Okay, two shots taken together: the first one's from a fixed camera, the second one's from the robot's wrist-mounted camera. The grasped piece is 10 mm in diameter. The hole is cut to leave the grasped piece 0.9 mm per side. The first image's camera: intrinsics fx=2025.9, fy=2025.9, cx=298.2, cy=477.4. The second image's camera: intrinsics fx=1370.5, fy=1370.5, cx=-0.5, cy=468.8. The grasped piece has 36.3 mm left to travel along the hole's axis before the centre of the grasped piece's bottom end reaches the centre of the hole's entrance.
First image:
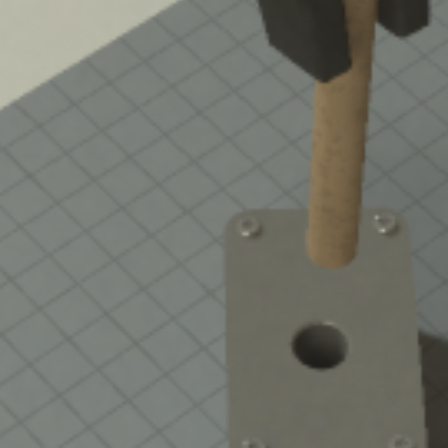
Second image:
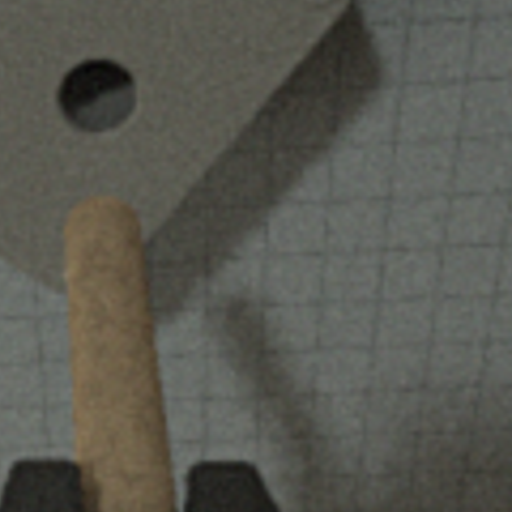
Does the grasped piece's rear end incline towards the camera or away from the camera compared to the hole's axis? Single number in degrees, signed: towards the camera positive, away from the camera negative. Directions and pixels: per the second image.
0
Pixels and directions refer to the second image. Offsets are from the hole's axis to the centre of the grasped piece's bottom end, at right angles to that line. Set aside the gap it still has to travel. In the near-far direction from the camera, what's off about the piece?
It's too far from the camera.
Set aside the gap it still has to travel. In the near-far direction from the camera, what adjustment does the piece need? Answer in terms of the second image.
Move it nearer the camera.
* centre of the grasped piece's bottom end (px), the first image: [331, 249]
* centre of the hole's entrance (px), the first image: [321, 345]
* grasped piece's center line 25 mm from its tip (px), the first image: [337, 166]
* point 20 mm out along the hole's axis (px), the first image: [323, 290]
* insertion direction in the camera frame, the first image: [-0.01, 0.51, 0.86]
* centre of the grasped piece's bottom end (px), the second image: [102, 229]
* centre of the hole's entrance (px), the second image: [98, 98]
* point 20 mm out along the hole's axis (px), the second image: [101, 158]
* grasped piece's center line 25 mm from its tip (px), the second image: [111, 332]
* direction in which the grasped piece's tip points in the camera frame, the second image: [0.01, -0.63, 0.78]
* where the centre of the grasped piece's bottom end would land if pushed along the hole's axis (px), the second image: [97, 112]
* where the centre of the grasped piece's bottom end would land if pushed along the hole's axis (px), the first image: [327, 352]
